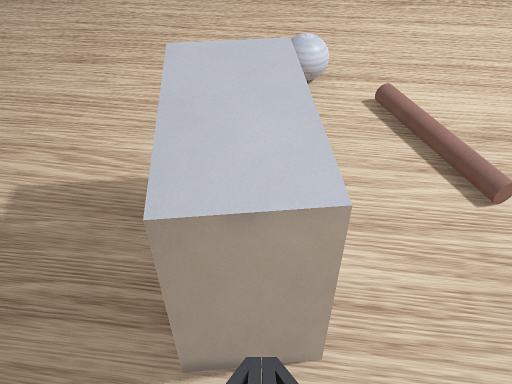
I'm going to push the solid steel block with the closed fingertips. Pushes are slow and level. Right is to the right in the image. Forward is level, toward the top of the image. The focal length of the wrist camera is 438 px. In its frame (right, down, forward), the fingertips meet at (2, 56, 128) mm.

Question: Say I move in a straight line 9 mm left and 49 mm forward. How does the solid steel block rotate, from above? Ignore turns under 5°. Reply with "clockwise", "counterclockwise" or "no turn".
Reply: no turn

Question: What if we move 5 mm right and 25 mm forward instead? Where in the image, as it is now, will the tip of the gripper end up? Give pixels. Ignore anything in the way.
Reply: (275, 307)

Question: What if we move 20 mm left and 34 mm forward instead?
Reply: (202, 284)
